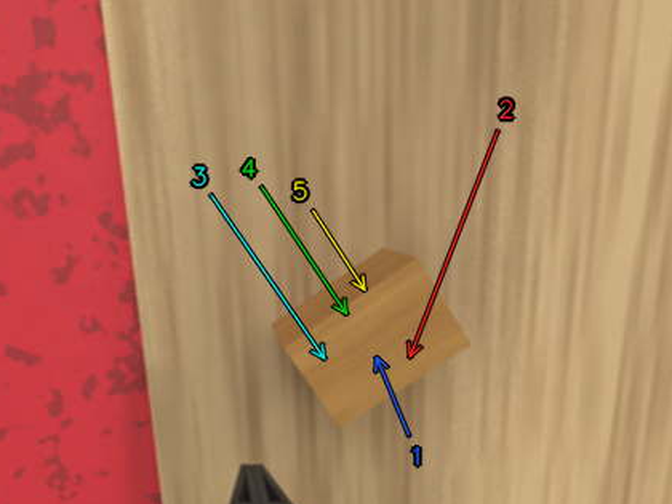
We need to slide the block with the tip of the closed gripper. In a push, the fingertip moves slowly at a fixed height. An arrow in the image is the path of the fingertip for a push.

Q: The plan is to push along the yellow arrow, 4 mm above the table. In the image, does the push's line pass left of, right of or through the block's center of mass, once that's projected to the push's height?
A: Right of it

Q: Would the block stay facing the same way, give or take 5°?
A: No
